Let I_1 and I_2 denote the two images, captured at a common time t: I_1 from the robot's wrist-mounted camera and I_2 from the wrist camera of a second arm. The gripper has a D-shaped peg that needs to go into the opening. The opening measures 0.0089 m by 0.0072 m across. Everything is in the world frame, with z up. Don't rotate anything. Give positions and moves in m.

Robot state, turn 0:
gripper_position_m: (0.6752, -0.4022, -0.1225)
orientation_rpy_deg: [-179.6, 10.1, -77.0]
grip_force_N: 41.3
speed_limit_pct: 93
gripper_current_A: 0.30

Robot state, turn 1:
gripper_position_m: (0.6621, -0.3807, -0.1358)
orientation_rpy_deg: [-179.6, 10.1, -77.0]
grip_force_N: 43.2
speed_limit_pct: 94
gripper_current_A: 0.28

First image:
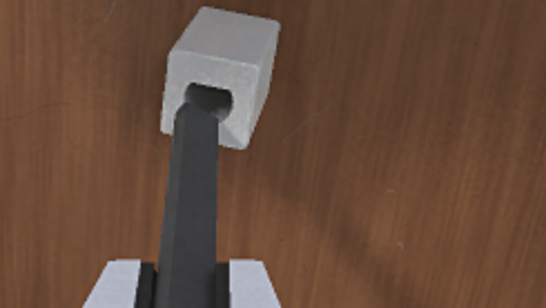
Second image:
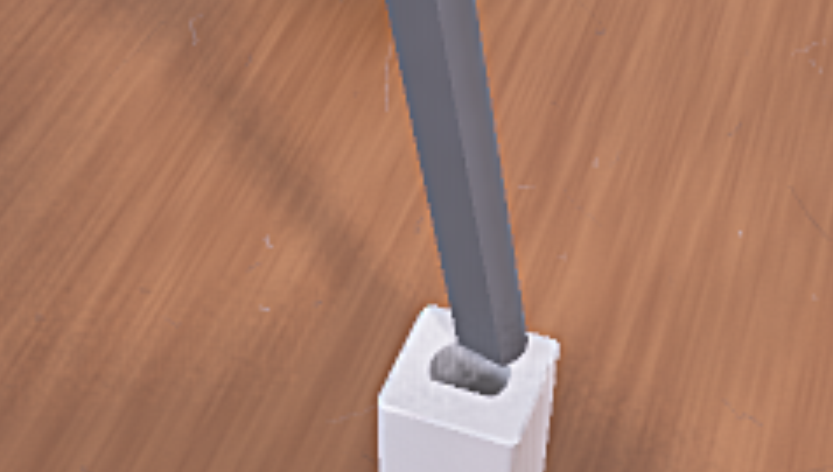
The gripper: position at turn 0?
(0.6752, -0.4022, -0.1225)

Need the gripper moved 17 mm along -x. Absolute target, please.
(0.6451, -0.3807, -0.1358)
